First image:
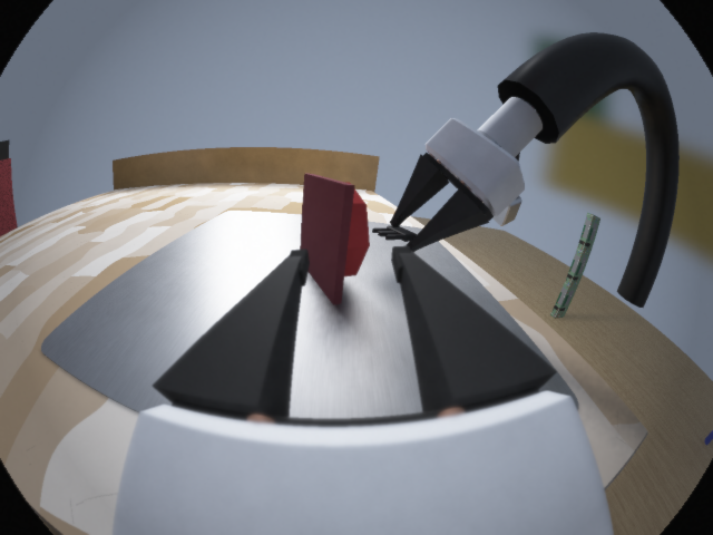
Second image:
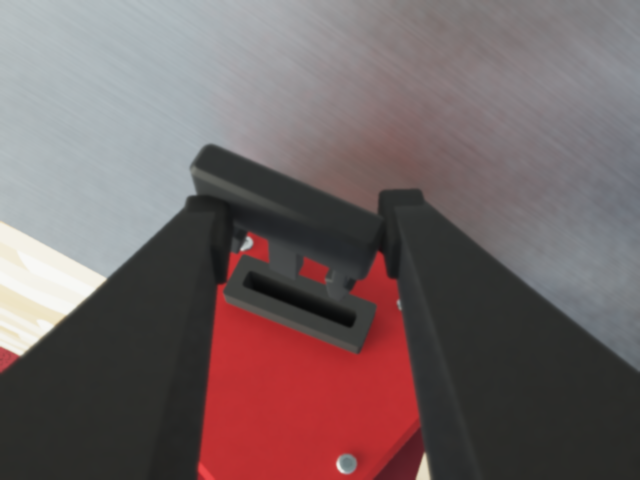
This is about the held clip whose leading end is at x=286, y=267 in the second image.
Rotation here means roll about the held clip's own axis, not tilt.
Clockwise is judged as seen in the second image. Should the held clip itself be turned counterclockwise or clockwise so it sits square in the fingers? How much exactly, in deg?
27° counterclockwise

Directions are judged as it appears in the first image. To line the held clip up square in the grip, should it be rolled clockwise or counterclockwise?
clockwise

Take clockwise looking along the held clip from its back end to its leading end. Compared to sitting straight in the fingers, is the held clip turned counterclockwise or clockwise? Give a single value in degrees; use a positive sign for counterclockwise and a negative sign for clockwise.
-27

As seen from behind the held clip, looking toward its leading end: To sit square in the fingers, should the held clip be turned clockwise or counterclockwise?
counterclockwise
